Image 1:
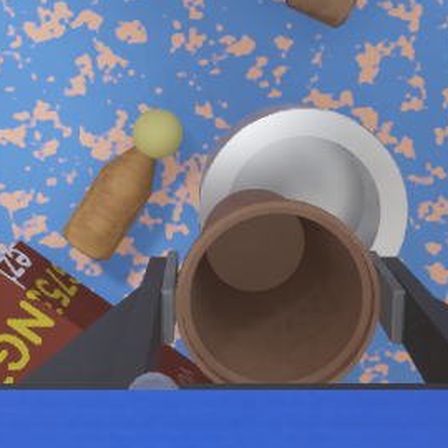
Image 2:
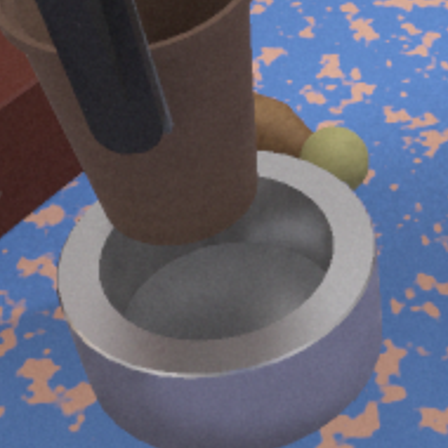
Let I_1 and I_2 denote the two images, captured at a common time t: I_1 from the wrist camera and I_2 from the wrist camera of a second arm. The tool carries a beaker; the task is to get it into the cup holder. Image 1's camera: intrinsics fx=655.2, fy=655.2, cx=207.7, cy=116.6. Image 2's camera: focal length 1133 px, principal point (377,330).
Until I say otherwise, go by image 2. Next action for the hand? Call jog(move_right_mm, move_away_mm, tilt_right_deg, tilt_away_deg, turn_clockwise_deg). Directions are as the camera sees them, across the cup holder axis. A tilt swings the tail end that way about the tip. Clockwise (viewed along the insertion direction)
jog(3.3, -12.7, 1, 2, 0)
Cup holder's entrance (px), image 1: (303,213)
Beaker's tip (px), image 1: (254,241)
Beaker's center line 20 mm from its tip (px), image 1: (264,268)
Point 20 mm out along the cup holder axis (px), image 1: (317,234)
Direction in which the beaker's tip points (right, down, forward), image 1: [-0.03, -0.08, 1.00]
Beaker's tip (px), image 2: (180,189)
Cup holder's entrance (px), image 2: (216,251)
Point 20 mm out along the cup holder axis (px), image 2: (194,150)
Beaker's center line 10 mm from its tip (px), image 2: (167,141)
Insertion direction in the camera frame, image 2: [0.05, 0.66, 0.75]
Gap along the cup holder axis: 2.9 mm
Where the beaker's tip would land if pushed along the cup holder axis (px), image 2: (183,202)
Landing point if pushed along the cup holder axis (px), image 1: (253,238)
